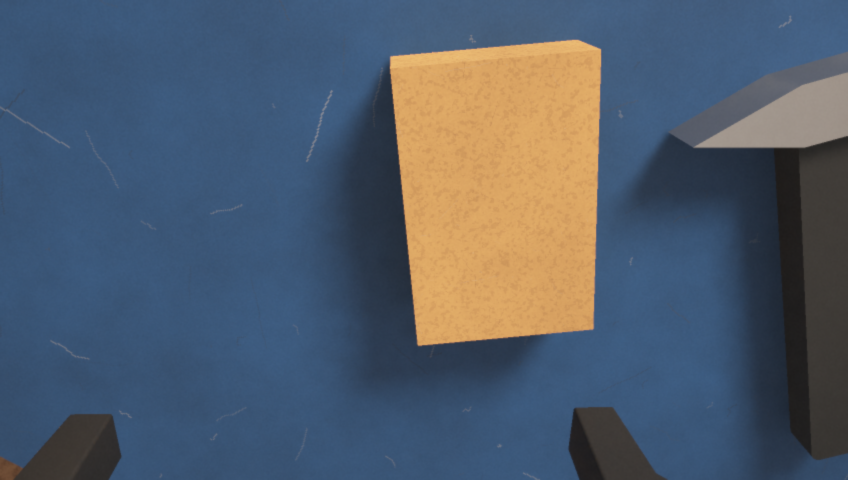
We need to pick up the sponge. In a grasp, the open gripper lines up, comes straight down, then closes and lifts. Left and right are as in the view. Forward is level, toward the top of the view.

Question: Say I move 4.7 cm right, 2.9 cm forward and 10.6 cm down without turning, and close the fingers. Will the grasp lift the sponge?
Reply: Yes.
